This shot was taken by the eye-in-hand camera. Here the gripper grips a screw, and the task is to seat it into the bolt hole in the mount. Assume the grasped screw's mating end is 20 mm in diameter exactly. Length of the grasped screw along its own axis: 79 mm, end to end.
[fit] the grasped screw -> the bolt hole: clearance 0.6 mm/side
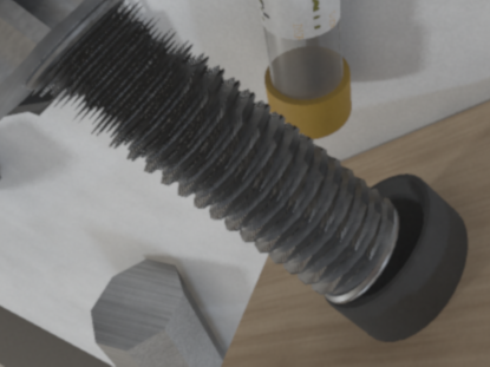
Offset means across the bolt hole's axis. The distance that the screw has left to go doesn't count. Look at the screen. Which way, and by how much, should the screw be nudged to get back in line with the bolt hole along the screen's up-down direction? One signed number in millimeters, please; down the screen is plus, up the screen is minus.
-3.3 mm

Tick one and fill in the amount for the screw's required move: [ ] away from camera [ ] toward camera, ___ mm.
Away from camera, 3.8 mm

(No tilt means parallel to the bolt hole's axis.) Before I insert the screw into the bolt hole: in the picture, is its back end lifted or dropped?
Dropped

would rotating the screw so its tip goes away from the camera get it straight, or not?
yes
